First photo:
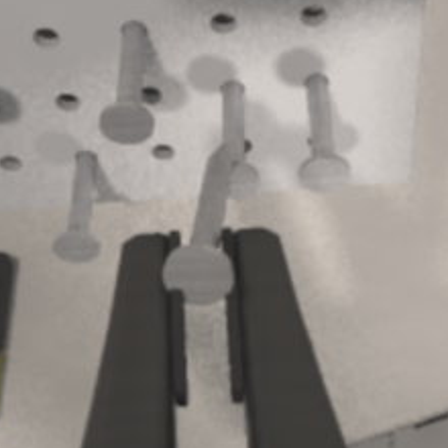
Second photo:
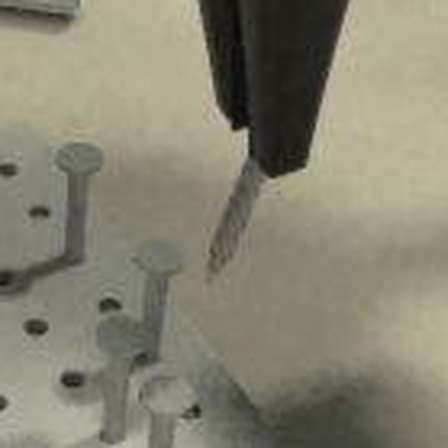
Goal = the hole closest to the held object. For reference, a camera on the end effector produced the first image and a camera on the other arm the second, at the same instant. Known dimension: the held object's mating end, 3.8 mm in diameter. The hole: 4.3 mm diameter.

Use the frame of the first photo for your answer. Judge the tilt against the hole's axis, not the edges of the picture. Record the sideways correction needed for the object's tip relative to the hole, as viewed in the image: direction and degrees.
Left, 5°
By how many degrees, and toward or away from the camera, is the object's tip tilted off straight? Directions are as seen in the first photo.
18 degrees, away from the camera.
